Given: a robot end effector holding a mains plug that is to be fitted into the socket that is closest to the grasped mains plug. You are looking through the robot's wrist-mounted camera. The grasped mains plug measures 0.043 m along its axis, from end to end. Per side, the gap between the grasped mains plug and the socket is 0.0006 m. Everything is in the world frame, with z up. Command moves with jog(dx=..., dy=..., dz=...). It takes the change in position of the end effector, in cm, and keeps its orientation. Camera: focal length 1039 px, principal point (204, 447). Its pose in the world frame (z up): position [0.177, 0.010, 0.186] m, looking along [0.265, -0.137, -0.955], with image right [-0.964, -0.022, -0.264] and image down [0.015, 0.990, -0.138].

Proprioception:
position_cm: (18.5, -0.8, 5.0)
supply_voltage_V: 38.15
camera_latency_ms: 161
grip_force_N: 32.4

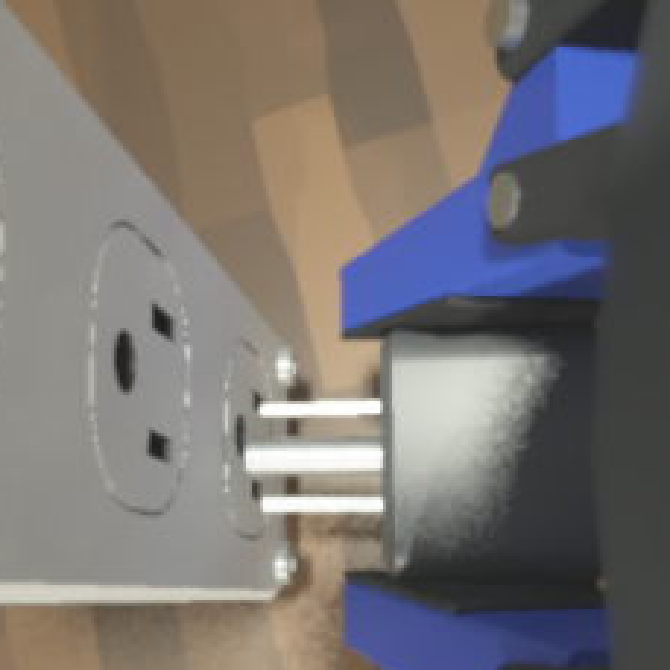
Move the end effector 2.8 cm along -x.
jog(dx=-2.8, dy=0.0, dz=0.0)

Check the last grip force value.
32.4 N
